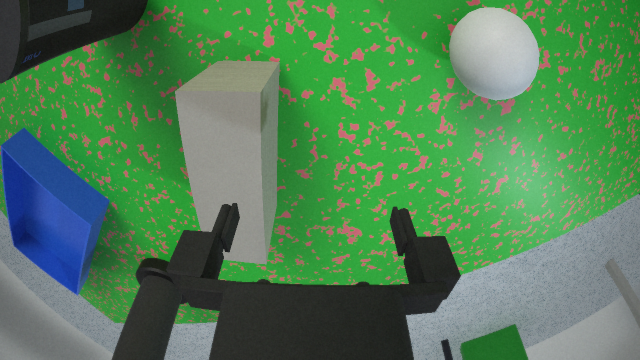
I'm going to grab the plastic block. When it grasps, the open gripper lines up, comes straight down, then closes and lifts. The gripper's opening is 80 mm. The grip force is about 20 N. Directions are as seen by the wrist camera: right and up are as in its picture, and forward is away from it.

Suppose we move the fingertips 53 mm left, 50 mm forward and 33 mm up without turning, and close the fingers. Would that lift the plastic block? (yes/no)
yes

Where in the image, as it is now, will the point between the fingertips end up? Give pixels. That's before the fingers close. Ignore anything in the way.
(241, 156)
